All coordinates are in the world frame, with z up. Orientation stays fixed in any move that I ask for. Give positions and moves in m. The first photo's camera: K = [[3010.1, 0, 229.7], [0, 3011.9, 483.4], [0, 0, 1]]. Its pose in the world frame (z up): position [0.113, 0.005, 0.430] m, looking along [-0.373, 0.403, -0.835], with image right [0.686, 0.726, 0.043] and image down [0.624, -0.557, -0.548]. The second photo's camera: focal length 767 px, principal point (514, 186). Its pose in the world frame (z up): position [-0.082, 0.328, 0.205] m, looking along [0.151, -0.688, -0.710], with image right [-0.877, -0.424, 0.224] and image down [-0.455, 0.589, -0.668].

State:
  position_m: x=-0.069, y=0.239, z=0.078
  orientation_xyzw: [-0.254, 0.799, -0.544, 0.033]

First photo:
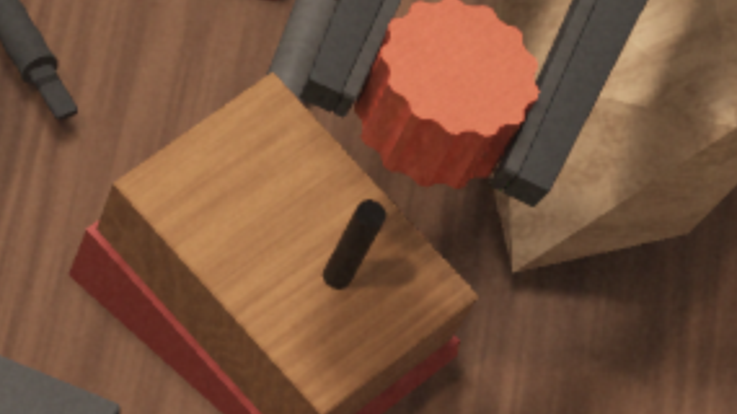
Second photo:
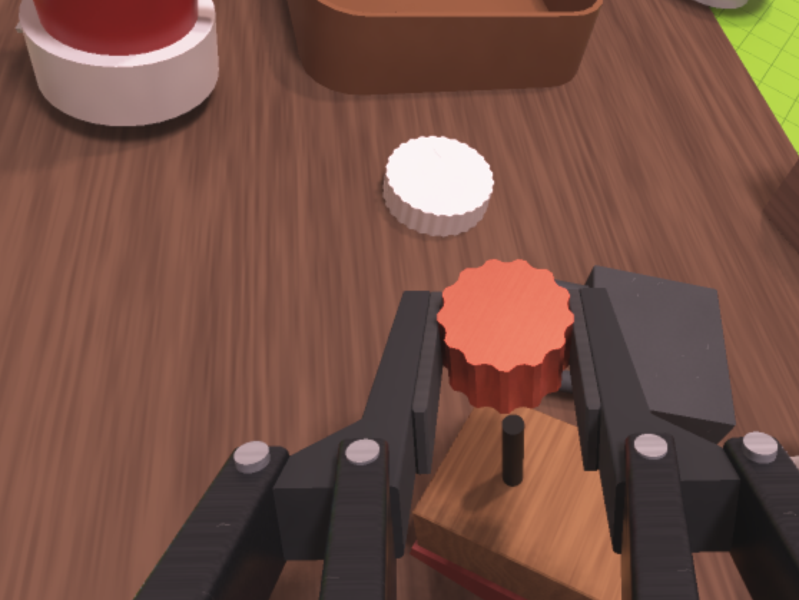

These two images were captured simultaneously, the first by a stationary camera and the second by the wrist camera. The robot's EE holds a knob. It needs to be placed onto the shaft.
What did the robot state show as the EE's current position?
x=-0.069, y=0.239, z=0.078
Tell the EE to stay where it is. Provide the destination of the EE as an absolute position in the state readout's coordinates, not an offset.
x=-0.069, y=0.239, z=0.078
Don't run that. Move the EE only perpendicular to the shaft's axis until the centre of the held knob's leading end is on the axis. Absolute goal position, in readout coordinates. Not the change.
x=-0.069, y=0.236, z=0.078
